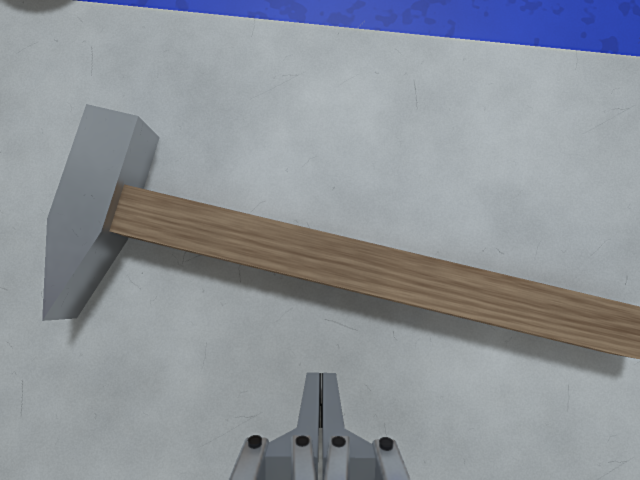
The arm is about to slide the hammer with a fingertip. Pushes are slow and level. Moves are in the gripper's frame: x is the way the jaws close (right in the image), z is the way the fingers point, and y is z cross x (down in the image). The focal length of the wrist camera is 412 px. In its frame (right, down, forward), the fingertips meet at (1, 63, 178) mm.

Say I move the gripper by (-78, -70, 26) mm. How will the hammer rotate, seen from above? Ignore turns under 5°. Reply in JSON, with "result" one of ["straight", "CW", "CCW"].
{"result": "CCW"}

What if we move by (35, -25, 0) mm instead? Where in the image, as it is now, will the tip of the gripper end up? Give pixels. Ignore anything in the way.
(405, 335)

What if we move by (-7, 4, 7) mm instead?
(305, 384)
